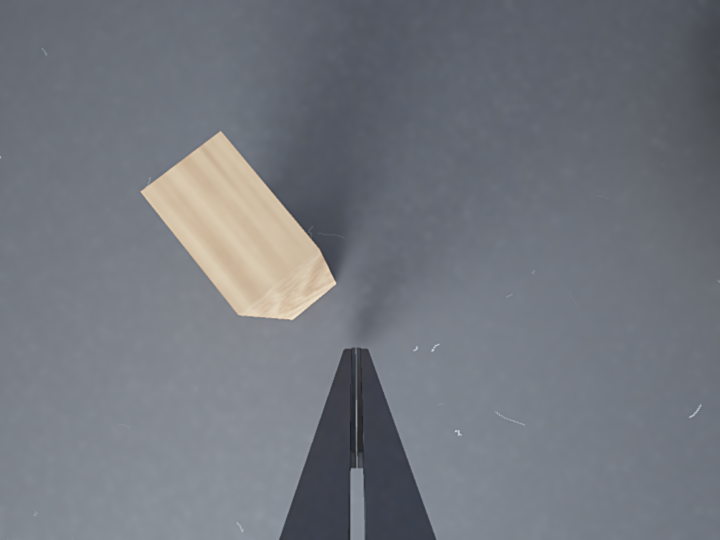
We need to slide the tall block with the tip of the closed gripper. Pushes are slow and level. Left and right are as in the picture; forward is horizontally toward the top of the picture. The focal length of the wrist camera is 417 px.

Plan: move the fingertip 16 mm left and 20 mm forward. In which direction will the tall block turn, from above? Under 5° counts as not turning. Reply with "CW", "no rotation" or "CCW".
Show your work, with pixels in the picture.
The push goes from (356, 354) to (307, 293).
In the picture, it goes mostly up.
The center of mass is at (266, 251). Projected to the push's height, it's at (284, 265).
The push's line passes through the center of mass.
Pushing up, through the center of mass, slides it with almost no turn.
Answer: no rotation
